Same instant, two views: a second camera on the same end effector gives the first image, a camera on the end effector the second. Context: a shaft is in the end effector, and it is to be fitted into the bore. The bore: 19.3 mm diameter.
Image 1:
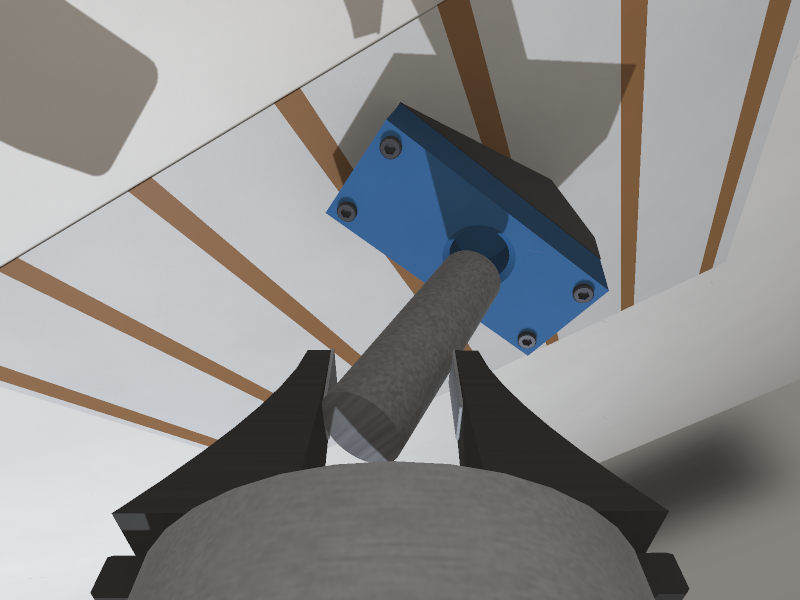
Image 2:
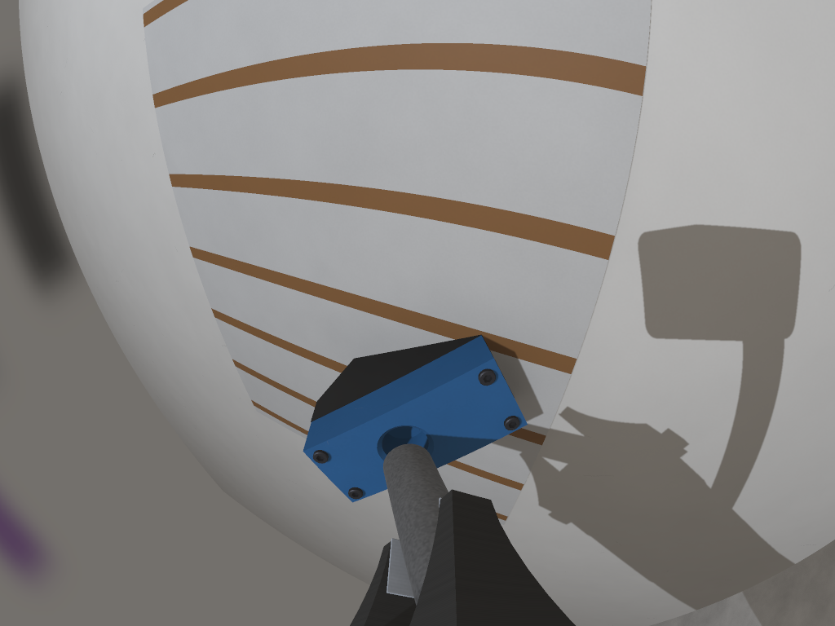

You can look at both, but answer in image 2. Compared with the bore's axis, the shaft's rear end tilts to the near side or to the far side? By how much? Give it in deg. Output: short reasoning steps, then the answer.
Leading end at (407, 465)
30 mm back along its center line: (424, 511)
If it were straight, that would be at (412, 527)
The difference has a component of 12.7 px to the near side
At about 1.89 px/mm, that's 12.7 / 1.89 = 6.7 mm
Its rear end leans asin(6.7 / 30) = 13° that way, so its leading end points to the far side
So: near side, 13°
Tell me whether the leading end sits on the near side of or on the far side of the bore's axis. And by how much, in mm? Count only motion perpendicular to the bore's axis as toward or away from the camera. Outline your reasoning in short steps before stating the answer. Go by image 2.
Image 2: leading end at (407, 465), bore at (405, 447)
Image 1: leading end at (469, 279), bore at (478, 258)
Let g be the gap along the axis, d the offset away from image 2's camera, and s the offset to the right in image 2
s ≈ 0.5 mm
In image 2 it looks 7.0 mm out along the axis: 0.65 g + 0.76 d = 7.0
In image 1 it looks 6.4 mm out along the axis: 0.48 g - 0.44 d - 0.76 s = 6.4
Solving: g = 12.7 mm, d = -1.6 mm
So: near side, 1.6 mm
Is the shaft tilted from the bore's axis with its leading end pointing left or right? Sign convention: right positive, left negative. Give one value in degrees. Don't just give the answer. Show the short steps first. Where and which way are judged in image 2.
Leading end at (407, 465)
30 mm back along its center line: (424, 511)
If it were straight, that would be at (412, 527)
The difference has a component of 12.8 px right
At about 3.21 px/mm, that's 12.8 / 3.21 = 4.0 mm
Its rear end leans asin(4.0 / 30) = 8° that way, so its leading end points left
So: -8
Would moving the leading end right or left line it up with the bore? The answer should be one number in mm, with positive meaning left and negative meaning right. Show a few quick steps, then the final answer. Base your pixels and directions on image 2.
Leading end at (407, 465), bore at (405, 447)
Gap along the axis ≈ 12.7 mm
Pushed straight in, it lands at (406, 444)
Its miss has a component of 1.2 px right
Scale that way ≈ 2.47 px/mm
Offset = 1.2 / 2.47 = 0.5 mm
So: 0.5
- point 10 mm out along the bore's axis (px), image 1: (476, 274)
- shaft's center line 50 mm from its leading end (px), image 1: (394, 380)
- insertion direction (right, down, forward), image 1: [0.20, -0.55, 0.81]
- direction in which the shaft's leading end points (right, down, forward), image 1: [0.44, -0.49, 0.75]
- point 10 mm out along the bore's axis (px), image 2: (406, 464)
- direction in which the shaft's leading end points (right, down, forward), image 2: [-0.19, -0.12, 0.97]
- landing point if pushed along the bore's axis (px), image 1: (473, 258)
